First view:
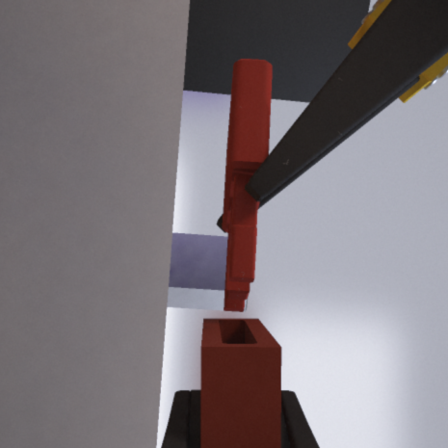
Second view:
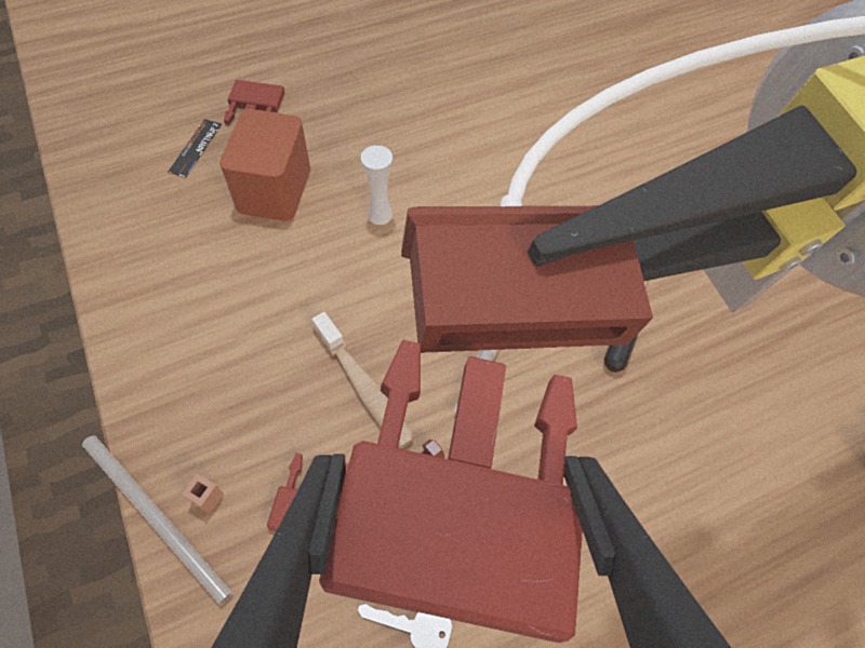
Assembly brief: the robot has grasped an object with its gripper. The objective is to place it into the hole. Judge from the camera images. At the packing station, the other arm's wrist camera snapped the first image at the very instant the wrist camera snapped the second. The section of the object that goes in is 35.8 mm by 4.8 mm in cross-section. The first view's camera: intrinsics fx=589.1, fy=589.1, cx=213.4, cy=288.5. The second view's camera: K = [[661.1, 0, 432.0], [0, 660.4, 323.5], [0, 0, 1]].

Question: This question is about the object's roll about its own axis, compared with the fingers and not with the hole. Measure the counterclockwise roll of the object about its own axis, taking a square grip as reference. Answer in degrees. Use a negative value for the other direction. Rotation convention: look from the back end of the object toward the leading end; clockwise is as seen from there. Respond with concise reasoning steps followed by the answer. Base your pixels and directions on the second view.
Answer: Across its leading end, its midline runs from (400, 345) to (569, 383)
Square in the fingers, that would run from (400, 349) to (571, 378)
So it's rolled about 7° clockwise
Final answer: -7
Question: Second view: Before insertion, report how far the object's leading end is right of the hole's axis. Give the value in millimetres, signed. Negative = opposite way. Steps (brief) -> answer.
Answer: Leading end at (485, 364), hole at (533, 335)
Gap along the axis ≈ 5.8 mm
Pushed straight in, it lands at (481, 336)
Its miss has a component of 51.9 px left
Scale that way ≈ 5.25 px/mm
Offset = 51.9 / 5.25 = 9.9 mm
Final answer: -9.9
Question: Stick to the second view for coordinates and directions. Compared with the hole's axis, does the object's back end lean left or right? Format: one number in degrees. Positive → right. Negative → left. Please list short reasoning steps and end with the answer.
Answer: Leading end at (485, 364)
30 mm back along its center line: (459, 525)
If it were straight, that would be at (508, 530)
The difference has a component of 46.4 px left
At about 6.03 px/mm, that's 46.4 / 6.03 = 7.7 mm
Its back end leans asin(7.7 / 30) = 15° that way, so its leading end points right
Final answer: -15
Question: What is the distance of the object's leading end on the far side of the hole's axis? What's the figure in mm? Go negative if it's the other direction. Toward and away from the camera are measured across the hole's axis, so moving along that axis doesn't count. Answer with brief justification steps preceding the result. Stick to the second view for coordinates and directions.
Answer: The second view: leading end at (485, 364), hole at (533, 335)
The first view: leading end at (237, 296), hole at (235, 329)
Let g be the gap along the axis, d the offset away from the second view's camera, and s the offset to the right in the second view
s ≈ -9.9 mm
In the second view it looks 3.7 mm out along the axis: 0.92 g + 0.38 d + 0.02 s = 3.7
In the first view it looks 0.4 mm across the axis (right is positive): -0.94 d + 0.33 s = 0.4
Solving: g = 5.8 mm, d = -3.9 mm
Final answer: -3.9
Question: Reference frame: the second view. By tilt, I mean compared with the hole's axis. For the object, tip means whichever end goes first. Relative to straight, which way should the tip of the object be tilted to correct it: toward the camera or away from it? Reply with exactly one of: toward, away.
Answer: toward
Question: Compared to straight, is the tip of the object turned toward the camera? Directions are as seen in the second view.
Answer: No
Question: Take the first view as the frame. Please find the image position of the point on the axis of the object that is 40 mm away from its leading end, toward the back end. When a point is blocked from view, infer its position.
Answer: (245, 125)
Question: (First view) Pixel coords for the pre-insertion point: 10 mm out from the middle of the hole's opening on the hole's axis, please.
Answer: (235, 278)
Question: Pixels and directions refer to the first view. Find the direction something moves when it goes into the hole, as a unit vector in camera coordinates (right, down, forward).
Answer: [0.00, 1.00, 0.05]
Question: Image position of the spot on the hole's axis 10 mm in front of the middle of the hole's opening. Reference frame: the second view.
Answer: (542, 384)
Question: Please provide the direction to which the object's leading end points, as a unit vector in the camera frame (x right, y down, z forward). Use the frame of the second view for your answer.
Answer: [0.18, -0.85, 0.49]
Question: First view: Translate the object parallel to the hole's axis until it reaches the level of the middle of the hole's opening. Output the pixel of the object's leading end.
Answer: (237, 323)
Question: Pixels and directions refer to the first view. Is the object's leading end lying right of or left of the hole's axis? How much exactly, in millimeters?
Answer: Right, 0.4 mm
